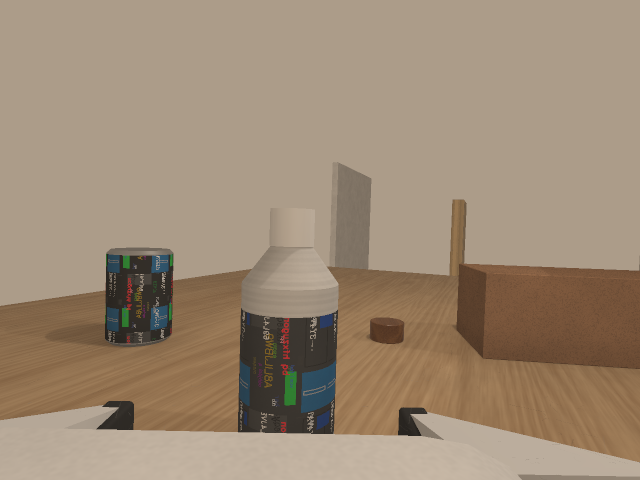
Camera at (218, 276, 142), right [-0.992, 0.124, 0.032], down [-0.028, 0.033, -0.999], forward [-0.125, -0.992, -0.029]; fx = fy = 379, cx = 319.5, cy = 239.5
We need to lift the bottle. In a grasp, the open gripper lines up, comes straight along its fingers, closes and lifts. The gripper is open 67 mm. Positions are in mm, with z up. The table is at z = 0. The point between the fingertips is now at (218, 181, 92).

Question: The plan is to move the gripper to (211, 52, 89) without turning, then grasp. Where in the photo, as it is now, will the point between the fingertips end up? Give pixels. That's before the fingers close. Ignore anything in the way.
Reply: (281, 316)

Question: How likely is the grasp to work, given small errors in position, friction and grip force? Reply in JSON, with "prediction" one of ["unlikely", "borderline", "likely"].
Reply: {"prediction": "borderline"}
